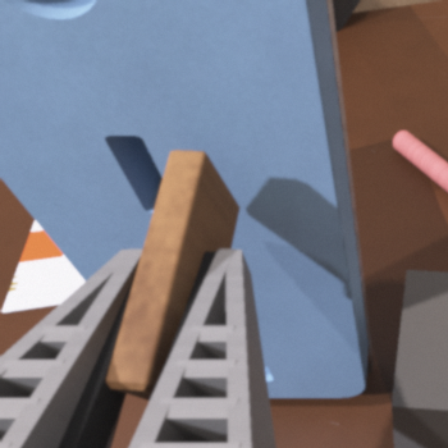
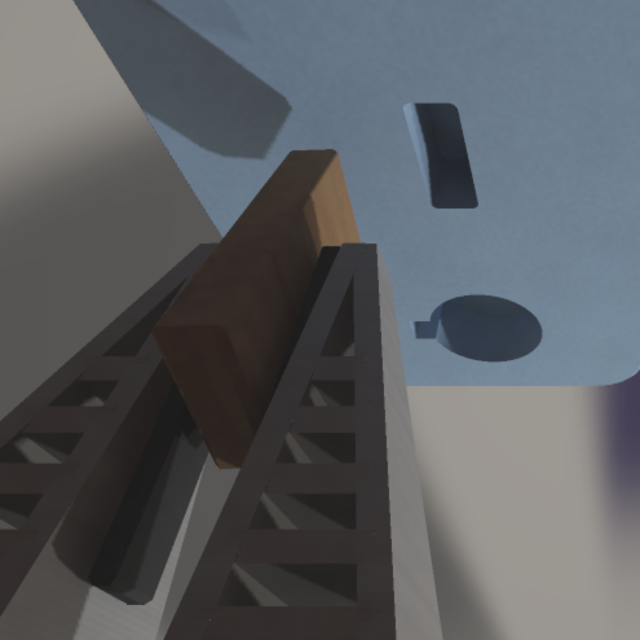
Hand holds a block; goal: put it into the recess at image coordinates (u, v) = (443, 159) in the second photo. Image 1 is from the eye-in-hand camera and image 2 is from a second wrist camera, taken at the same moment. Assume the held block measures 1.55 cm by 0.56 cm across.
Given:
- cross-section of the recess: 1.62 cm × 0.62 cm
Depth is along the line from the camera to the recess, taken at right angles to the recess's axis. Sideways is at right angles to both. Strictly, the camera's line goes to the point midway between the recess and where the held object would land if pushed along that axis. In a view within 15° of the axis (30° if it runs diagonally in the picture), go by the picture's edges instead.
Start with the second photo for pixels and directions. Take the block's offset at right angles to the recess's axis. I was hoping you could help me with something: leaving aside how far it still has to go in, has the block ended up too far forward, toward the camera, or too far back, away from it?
back

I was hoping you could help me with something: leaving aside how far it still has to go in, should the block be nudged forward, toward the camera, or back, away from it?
forward

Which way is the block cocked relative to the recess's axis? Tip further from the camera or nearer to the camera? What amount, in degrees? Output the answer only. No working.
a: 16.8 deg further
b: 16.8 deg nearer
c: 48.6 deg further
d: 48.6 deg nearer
a

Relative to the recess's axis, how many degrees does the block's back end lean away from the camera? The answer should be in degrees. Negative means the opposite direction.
-16.8
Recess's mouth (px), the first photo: [143, 177]
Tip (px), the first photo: [209, 178]
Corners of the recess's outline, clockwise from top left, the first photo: [102, 135], [141, 135], [179, 212], [145, 212]
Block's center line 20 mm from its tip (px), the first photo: [181, 293]
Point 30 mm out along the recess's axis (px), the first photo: [72, 317]
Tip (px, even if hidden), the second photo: [330, 208]
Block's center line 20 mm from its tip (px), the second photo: [278, 301]
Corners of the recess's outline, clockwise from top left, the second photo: [401, 103], [456, 103], [479, 208], [431, 208]
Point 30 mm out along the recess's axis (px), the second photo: [396, 365]
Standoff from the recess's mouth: 5 mm
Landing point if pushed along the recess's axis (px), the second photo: [340, 181]
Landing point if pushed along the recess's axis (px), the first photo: [216, 160]

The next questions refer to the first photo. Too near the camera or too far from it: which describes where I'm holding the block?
Too near the camera.

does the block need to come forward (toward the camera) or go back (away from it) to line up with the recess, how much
back, 11 mm
